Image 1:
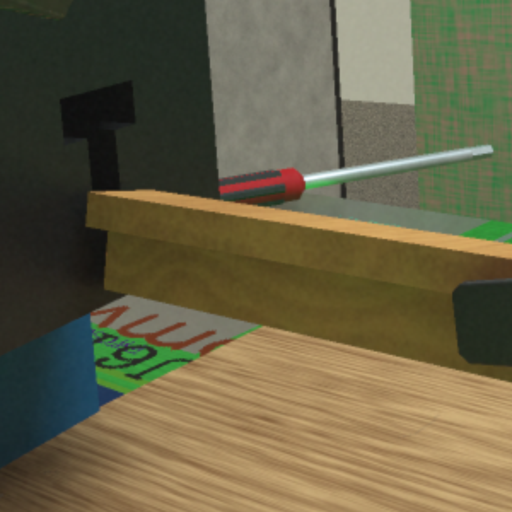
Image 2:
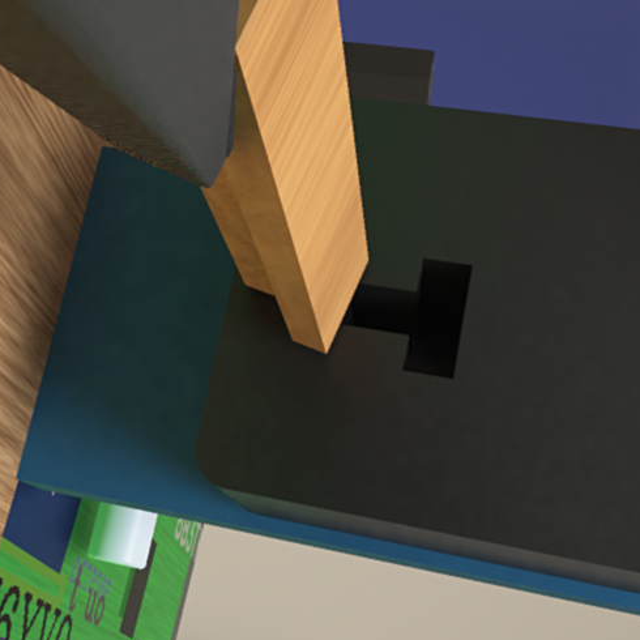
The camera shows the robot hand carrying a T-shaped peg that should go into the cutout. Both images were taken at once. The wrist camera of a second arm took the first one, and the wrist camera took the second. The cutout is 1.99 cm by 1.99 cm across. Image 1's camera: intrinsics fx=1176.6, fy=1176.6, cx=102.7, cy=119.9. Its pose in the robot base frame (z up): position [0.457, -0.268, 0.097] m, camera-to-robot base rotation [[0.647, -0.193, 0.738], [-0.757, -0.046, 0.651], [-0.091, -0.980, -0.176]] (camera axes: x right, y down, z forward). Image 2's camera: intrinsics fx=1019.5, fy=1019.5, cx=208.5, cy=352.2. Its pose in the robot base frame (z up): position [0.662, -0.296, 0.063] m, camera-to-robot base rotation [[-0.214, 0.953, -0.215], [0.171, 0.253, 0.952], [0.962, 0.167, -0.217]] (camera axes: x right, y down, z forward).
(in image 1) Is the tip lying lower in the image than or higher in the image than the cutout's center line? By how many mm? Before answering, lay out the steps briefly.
Tip at [115, 239], cutout at [102, 143]
Gap along the axis ≈ 1.7 mm
Pushed straight in, it lands at [108, 238]
Its miss has a component of 93.5 px down in the image
Scale that way ≈ 5.52 px/mm
Offset = 93.5 / 5.52 = 16.9 mm
Answer: Lower, 16.9 mm
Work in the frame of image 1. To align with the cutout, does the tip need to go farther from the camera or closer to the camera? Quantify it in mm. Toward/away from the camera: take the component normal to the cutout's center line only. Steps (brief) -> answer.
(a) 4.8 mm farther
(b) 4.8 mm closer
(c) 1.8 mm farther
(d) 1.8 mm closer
Image 1: tip at [115, 239], cutout at [102, 143]
Image 2: tip at [299, 288], cutout at [402, 311]
Let g be the gap along the axis, d the offset away from image 1's camera, and s the offset downward in image 1
s ≈ 16.9 mm
In image 1 it looks 3.8 mm out along the axis: 0.76 g + 0.65 d - 0.03 s = 3.8
In image 2 it looks 3.4 mm out along the axis: 0.29 g - 0.86 d + 0.42 s = 3.4
Solving: g = 1.5 mm, d = 4.8 mm
Answer: b
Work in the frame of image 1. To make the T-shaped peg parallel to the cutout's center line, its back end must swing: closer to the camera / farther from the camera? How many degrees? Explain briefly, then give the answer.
Tip at [115, 239]
50 mm back along its center line: [360, 285]
If it were straight, that would be at [363, 275]
The difference has a component of 2.1 px closer to the camera
At about 3.1 px/mm, that's 2.1 / 3.1 = 0.7 mm
Its back end leans asin(0.7 / 50) = 1° that way, so its tip points farther from the camera
Answer: Farther, 1 deg
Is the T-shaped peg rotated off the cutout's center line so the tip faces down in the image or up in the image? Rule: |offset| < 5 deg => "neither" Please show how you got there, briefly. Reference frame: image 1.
Tip at [115, 239]
50 mm back along its center line: [360, 285]
If it were straight, that would be at [363, 275]
The difference has a component of 10.4 px down in the image
At about 6.54 px/mm, that's 10.4 / 6.54 = 1.6 mm
Its back end leans asin(1.6 / 50) = 2° that way, so its tip points up in the image
Answer: neither
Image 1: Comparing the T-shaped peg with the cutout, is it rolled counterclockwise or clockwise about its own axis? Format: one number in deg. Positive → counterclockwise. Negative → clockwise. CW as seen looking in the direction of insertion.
-13
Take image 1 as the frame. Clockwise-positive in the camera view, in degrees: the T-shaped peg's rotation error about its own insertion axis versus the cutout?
13°
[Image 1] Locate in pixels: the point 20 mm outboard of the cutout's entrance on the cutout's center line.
[191, 150]
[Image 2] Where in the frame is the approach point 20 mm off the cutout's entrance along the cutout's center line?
[404, 272]
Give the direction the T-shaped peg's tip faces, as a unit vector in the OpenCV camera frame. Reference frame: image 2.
[0.19, 0.28, 0.94]
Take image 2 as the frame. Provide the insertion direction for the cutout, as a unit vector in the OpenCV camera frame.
[0.17, 0.25, 0.95]
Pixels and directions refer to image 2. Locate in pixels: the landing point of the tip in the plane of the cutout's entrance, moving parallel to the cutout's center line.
[300, 292]
